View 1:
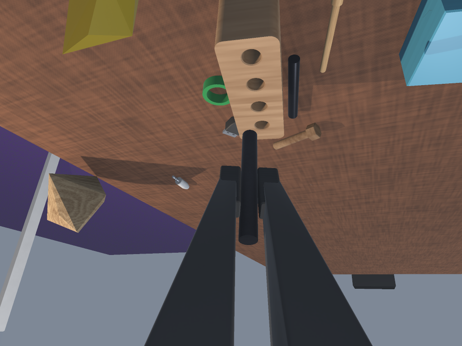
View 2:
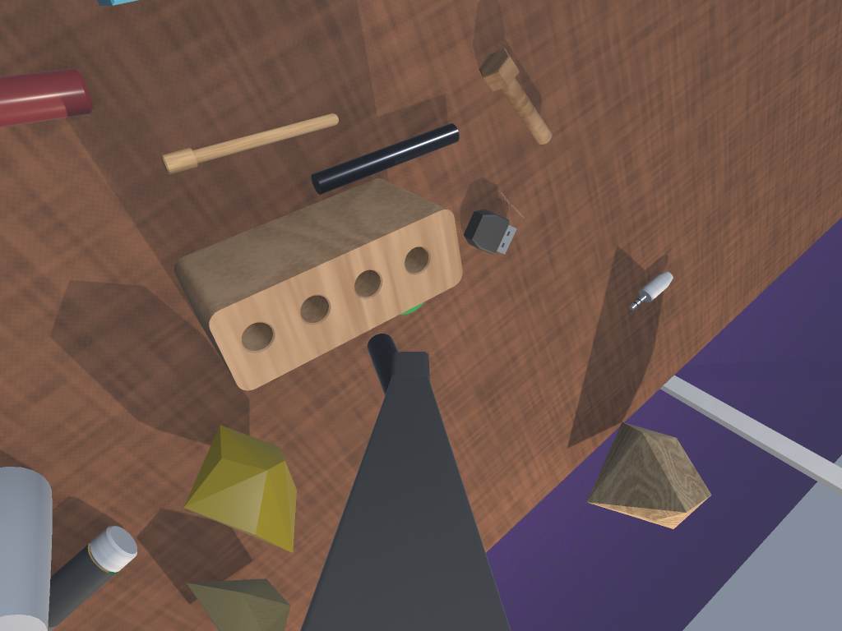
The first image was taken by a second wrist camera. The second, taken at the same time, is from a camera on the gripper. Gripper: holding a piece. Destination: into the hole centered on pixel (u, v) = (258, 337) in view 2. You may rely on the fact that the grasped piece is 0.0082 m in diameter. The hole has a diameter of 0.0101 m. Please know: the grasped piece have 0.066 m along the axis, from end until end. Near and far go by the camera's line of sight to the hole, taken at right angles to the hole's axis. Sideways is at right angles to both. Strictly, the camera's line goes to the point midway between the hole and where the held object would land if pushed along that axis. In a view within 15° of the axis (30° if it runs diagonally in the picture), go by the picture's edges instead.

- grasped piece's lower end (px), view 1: (249, 135)
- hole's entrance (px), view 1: (251, 57)
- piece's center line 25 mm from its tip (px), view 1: (249, 168)
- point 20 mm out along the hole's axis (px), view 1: (250, 88)
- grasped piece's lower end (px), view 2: (380, 345)
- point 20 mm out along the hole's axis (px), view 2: (280, 367)
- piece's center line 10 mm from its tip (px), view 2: (388, 363)
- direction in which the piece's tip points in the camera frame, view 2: [-0.28, -0.47, 0.84]
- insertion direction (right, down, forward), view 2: [-0.54, -0.41, 0.74]
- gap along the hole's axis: 28.3 mm
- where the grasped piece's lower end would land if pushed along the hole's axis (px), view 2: (340, 308)
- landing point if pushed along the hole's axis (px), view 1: (250, 94)
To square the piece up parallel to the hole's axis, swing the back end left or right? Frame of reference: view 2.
right
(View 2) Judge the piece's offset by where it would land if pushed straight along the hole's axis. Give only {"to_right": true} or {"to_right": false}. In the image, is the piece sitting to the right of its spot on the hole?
{"to_right": true}
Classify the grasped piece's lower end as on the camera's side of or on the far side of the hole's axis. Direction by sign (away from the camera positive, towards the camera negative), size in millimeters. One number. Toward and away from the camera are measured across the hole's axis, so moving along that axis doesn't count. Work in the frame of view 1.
29.0
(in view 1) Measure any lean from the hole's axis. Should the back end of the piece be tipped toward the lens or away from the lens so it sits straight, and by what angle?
Away from the lens, 17°
